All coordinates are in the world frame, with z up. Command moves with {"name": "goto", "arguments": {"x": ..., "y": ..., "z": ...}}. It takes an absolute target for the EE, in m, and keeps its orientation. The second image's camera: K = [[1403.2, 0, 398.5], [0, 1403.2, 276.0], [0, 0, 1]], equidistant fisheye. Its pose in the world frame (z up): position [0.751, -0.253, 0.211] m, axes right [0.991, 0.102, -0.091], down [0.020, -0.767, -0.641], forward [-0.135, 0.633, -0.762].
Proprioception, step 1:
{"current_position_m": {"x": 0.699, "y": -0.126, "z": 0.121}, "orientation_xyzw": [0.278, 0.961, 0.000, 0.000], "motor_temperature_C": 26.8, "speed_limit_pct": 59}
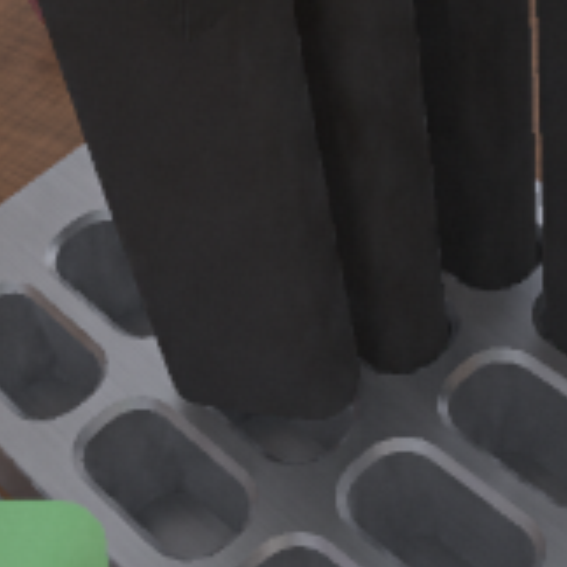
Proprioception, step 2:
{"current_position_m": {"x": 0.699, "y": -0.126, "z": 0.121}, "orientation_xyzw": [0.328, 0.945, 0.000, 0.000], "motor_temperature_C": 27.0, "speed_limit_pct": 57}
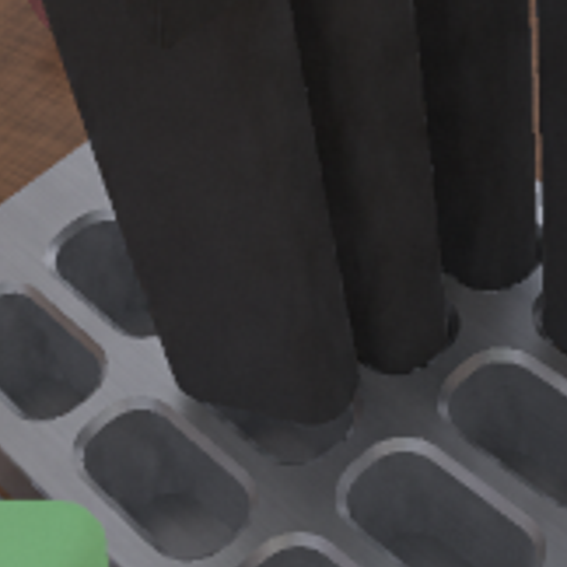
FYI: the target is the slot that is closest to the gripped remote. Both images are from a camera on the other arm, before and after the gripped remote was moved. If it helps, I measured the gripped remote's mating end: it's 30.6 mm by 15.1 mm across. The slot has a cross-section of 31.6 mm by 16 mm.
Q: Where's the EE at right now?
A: {"x": 0.699, "y": -0.126, "z": 0.121}

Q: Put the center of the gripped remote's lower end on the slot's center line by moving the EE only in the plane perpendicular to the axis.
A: {"name": "goto", "arguments": {"x": 0.699, "y": -0.126, "z": 0.121}}

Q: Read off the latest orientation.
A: [0.328, 0.945, 0.000, 0.000]
